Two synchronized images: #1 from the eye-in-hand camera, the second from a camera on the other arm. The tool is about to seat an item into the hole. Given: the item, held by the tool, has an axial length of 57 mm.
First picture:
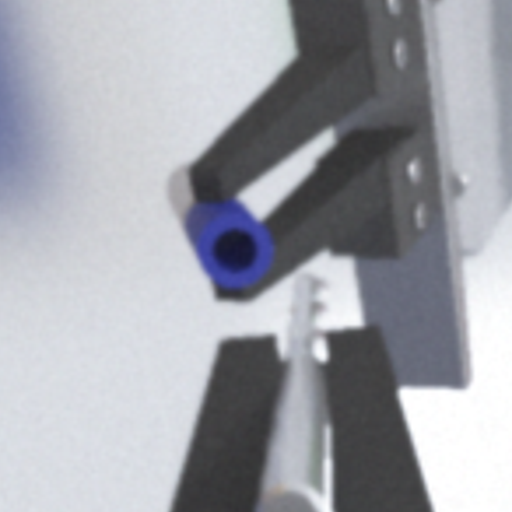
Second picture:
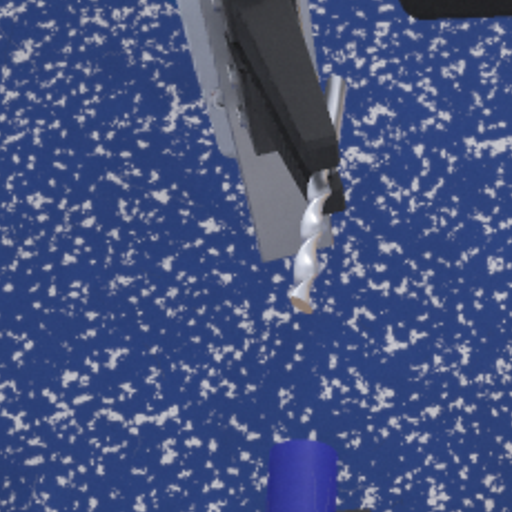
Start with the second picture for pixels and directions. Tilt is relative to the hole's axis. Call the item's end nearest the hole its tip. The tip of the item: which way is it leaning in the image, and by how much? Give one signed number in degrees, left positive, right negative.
4°
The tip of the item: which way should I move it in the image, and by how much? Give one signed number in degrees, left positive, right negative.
-4°
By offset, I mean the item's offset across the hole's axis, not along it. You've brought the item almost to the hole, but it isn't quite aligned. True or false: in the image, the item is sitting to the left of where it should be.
True
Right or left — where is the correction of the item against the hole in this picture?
Right
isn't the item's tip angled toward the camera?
yes
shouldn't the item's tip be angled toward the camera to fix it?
no
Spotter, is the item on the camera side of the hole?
Yes
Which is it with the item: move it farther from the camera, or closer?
Move it farther from the camera, 5 mm.
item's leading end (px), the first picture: [312, 283]
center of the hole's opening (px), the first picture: [235, 250]
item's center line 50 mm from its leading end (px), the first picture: [295, 467]
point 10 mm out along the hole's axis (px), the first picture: [247, 269]
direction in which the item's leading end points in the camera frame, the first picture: [-0.13, -0.27, 0.96]
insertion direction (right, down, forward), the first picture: [-0.33, -0.27, 0.91]
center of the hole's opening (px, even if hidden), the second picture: [303, 455]
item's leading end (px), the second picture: [301, 305]
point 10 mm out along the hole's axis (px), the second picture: [307, 387]
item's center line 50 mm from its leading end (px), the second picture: [333, 106]
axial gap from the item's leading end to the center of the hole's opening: 19 mm
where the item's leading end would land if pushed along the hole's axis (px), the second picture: [294, 435]
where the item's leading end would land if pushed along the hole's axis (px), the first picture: [280, 247]
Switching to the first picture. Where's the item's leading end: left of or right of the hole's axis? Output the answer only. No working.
right
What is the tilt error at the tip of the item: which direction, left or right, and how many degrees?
Right, 12°
